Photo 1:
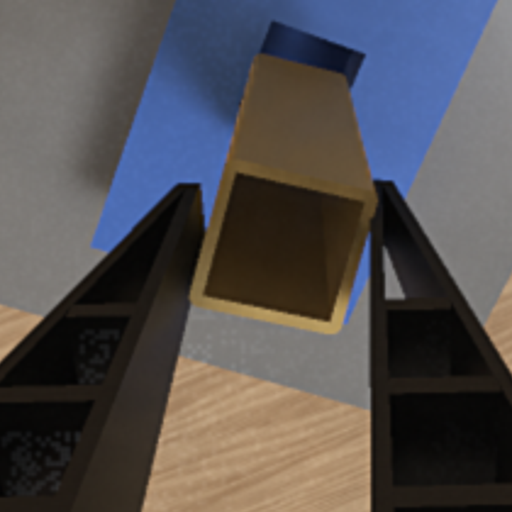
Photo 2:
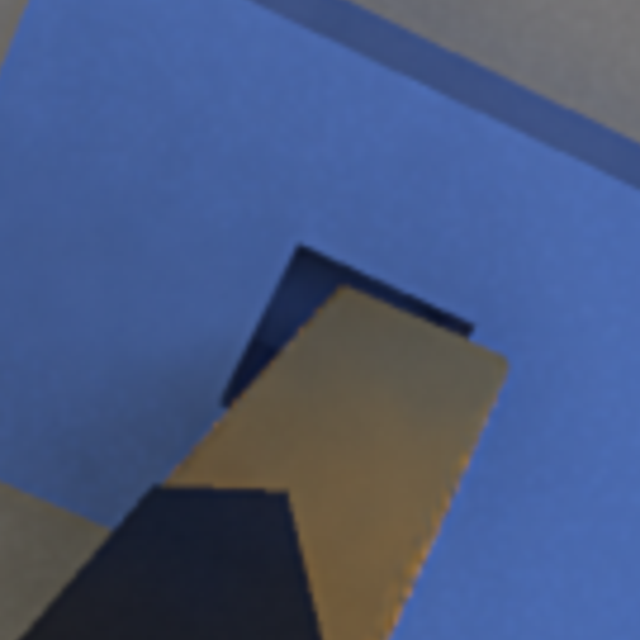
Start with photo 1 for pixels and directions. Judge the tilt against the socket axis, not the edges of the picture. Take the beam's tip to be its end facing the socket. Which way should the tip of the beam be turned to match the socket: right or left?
Right
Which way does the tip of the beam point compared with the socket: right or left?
Left
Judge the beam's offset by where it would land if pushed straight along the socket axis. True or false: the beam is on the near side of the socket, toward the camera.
False
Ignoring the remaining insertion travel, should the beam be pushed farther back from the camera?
No.
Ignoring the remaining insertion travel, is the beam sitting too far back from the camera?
Yes.
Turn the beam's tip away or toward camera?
toward
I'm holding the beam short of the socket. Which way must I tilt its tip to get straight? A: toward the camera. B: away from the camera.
A
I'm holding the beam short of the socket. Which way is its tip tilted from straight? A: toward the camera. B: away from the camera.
B
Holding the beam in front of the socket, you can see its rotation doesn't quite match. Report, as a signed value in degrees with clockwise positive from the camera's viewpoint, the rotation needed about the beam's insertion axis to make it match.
+6 degrees
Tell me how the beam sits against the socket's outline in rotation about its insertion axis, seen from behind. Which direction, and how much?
Counterclockwise, 6 degrees
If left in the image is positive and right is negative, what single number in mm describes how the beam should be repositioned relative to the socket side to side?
-1.6 mm
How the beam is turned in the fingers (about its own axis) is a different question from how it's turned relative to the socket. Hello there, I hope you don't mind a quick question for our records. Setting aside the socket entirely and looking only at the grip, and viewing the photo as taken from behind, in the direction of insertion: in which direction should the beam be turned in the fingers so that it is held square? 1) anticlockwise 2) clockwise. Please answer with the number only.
1
